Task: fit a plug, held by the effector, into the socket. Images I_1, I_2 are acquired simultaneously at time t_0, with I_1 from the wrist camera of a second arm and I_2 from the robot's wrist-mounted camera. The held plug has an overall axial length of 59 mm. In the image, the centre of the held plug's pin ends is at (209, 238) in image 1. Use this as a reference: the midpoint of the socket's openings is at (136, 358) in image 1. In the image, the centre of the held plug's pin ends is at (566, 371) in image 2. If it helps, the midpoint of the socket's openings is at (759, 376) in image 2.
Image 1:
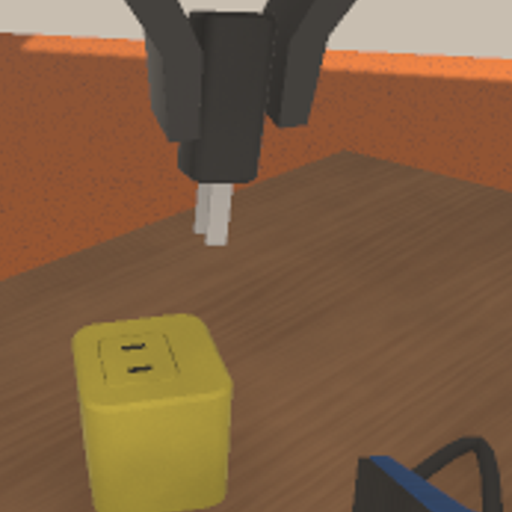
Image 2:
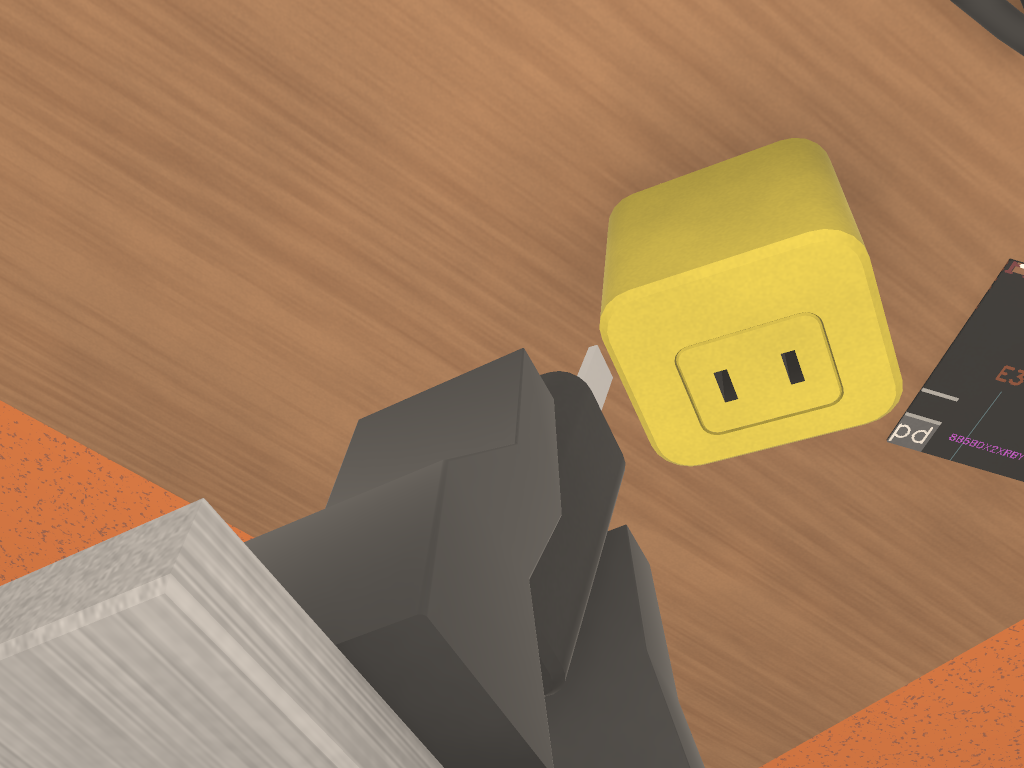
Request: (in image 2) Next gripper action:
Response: Tilt the plug's back end 8° right and 4° farther from the camera, pivoting on its tip. Roll it 2° clockwise, as seen from its back end. Shift the plug 33.1 mm right and 18.7 mm farther from the camera. Then guide it straight in.
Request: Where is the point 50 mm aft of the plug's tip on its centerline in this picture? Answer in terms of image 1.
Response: (227, 52)
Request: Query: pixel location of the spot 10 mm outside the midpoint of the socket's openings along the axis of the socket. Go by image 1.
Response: (135, 328)
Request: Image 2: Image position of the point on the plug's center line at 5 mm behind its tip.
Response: (558, 387)
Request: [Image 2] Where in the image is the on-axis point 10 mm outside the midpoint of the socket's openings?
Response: (764, 409)
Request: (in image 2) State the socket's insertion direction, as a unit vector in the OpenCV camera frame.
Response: [0.12, -0.58, 0.80]
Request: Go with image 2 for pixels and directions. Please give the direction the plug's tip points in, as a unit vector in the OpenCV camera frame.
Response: [0.27, -0.53, 0.81]
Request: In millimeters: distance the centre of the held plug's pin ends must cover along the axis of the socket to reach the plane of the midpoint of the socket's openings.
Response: 23.5 mm
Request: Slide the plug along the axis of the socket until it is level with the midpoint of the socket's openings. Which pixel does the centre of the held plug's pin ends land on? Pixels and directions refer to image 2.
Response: (575, 297)
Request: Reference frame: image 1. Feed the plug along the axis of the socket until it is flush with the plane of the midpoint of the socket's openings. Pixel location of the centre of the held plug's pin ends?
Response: (207, 307)
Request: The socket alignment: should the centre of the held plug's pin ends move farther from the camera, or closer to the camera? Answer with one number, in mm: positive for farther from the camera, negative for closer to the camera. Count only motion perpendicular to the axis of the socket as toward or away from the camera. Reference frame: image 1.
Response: -30.6
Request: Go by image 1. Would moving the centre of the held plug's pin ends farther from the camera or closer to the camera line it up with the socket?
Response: closer
